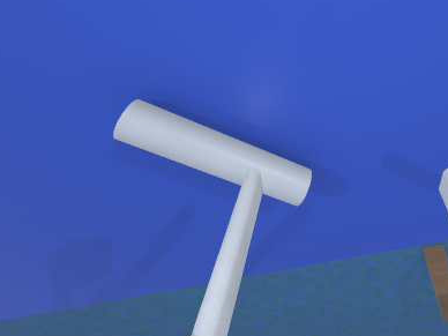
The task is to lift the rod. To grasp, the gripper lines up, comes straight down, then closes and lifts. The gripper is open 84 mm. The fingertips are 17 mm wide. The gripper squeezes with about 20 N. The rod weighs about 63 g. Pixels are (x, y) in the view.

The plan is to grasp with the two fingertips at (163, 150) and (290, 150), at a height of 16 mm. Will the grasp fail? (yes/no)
yes
